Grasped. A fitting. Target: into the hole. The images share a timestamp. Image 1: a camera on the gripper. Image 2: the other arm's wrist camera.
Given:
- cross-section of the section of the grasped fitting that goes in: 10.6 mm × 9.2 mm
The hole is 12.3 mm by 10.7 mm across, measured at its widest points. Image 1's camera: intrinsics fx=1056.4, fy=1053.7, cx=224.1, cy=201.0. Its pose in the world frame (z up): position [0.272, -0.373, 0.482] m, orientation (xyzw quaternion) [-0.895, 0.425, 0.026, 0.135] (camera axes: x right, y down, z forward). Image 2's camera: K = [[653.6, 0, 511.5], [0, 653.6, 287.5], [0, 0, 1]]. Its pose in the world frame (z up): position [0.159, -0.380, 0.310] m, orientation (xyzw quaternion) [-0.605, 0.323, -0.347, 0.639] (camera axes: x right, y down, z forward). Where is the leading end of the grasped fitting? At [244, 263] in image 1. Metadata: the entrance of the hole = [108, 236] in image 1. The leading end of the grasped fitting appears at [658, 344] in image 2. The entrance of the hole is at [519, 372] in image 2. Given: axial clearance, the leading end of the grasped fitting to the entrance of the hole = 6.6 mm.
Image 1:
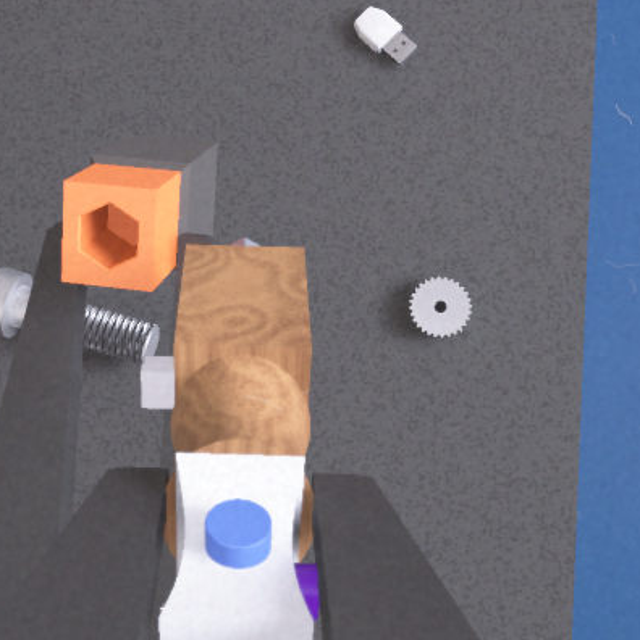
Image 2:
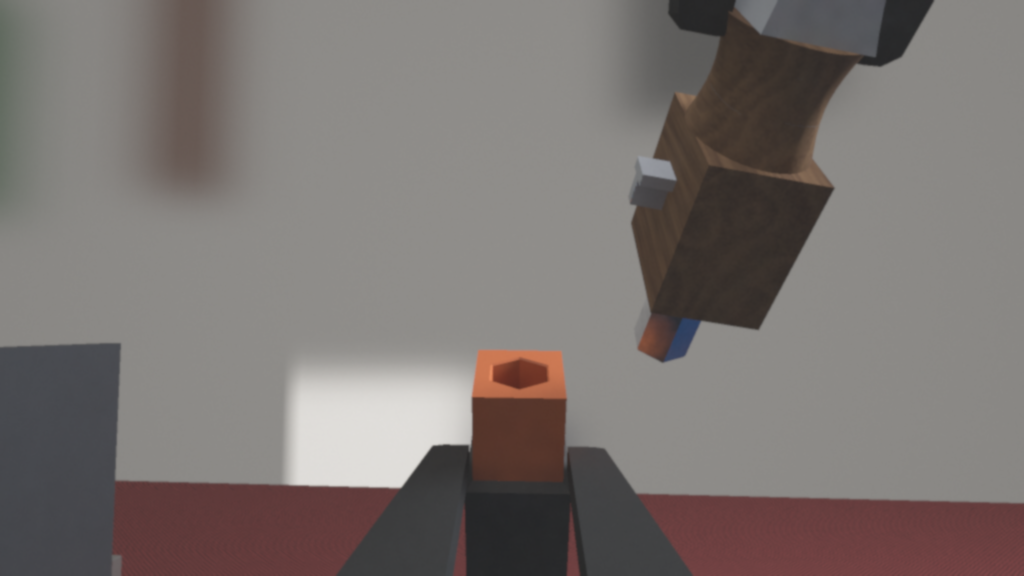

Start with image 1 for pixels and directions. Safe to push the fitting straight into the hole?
No. Swing the fitting's rear end 9 degrees left and 16 degrees up in the image, pivoting on its tip. Move the fitting 26.1 mm left and 1.8 mm up in the image. Then slide it straight in.

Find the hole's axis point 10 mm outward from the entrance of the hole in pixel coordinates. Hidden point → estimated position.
[90, 250]

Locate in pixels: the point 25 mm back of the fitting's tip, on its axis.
[242, 350]

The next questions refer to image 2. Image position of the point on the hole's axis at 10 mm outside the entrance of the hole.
[520, 325]

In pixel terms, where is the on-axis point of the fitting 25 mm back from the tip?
[704, 233]

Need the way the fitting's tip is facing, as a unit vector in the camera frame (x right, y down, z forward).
[-0.18, 0.79, 0.59]

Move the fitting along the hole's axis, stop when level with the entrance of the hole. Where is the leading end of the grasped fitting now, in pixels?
[655, 375]

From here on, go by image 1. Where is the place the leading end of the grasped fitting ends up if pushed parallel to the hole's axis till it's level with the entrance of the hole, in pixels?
[250, 253]

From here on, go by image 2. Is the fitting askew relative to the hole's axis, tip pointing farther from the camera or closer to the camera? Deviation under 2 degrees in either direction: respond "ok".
Farther

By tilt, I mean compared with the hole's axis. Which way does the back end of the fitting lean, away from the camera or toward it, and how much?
Toward the camera, 14 degrees.

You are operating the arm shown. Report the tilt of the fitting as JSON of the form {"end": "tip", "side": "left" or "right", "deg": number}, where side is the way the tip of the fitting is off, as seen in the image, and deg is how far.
{"end": "tip", "side": "left", "deg": 12}

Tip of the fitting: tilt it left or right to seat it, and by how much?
Right by 12°
